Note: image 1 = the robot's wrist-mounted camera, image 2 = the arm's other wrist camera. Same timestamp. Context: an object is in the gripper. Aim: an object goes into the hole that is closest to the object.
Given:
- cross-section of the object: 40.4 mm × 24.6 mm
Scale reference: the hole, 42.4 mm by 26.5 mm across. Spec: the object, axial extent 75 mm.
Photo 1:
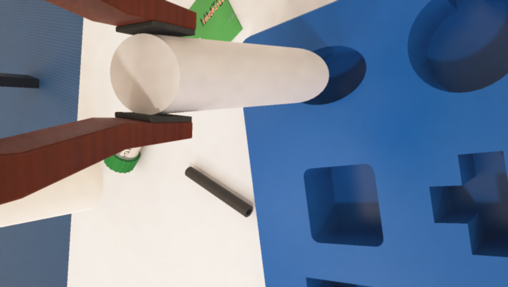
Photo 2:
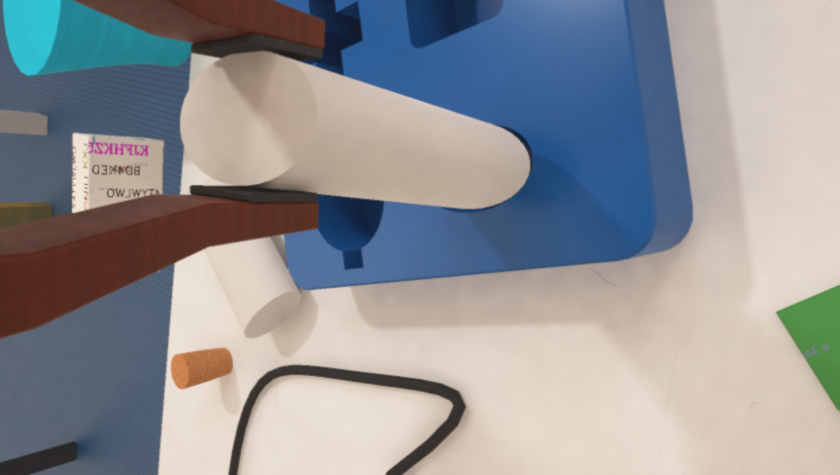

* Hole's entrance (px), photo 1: (323,76)
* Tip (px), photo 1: (290,75)
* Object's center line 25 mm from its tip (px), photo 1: (252,75)
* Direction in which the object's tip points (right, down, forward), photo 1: [0.68, -0.13, 0.72]
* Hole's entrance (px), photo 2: (472,169)
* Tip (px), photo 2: (465,165)
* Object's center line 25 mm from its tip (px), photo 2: (410,153)
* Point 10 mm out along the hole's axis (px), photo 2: (453,168)
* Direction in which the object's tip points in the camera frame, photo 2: [0.61, 0.02, 0.80]
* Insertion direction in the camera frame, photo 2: [0.65, -0.06, 0.76]
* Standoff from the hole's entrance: 15.3 mm
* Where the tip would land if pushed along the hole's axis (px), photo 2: (495,166)
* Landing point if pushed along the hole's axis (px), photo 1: (308,78)
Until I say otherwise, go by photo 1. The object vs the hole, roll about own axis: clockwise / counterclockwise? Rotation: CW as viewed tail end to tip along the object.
Clockwise
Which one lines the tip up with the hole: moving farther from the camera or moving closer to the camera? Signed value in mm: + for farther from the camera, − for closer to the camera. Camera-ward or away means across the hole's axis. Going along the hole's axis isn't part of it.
-8.0
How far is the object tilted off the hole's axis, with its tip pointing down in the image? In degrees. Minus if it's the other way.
-5
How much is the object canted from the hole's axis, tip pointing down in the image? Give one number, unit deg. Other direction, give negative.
-5
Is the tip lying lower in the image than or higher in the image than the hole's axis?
Lower
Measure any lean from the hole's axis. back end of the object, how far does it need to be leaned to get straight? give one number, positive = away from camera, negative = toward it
-2°
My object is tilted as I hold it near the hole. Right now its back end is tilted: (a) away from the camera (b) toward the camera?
a
